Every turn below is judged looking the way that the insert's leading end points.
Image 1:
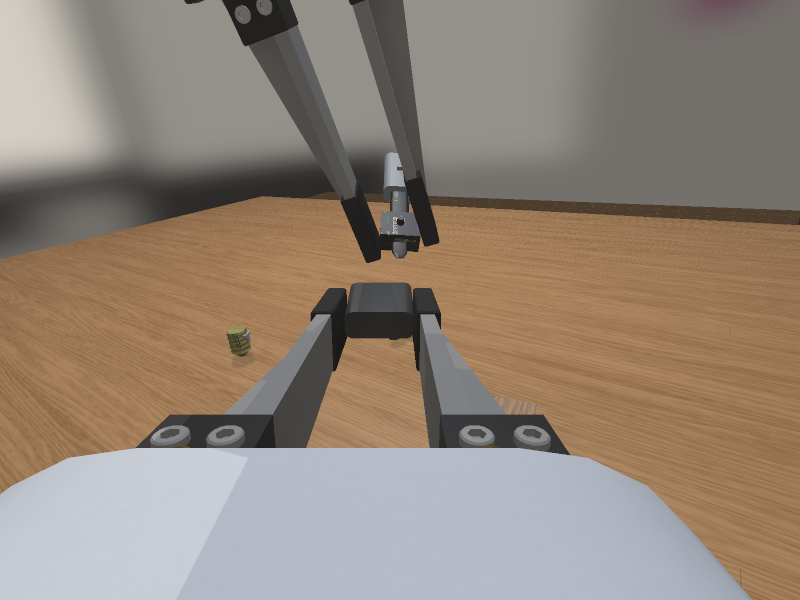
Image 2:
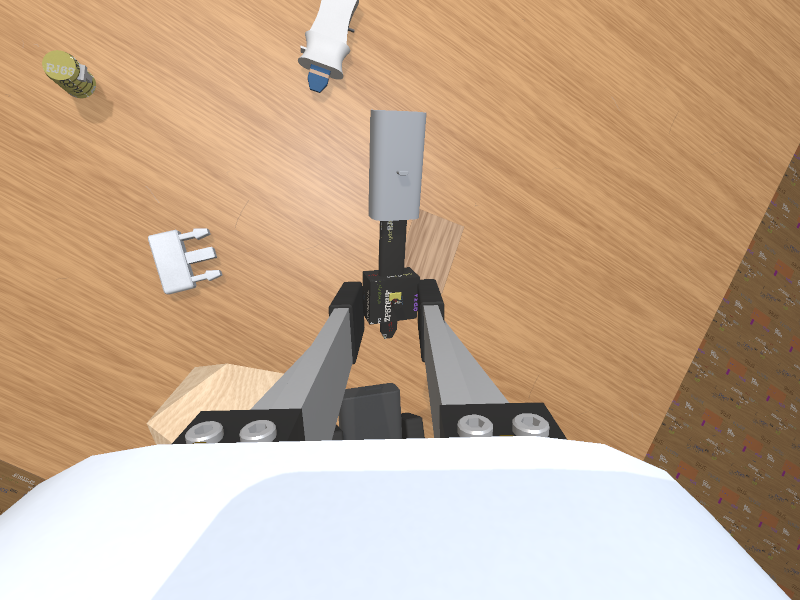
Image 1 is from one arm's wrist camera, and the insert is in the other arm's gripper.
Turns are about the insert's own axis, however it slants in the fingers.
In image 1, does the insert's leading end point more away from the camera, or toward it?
Toward

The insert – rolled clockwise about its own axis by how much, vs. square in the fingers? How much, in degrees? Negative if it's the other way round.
-21
